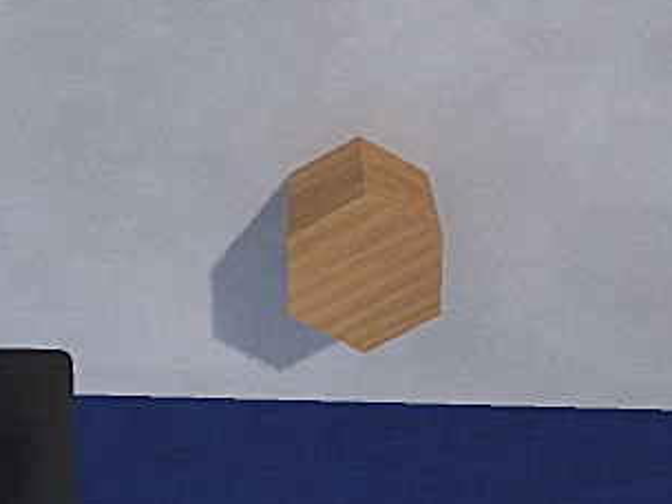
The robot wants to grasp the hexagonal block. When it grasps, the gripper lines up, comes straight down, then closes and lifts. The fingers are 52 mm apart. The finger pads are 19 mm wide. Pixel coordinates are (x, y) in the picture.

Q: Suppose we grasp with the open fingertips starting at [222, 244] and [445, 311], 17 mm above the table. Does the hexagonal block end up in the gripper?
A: Yes.
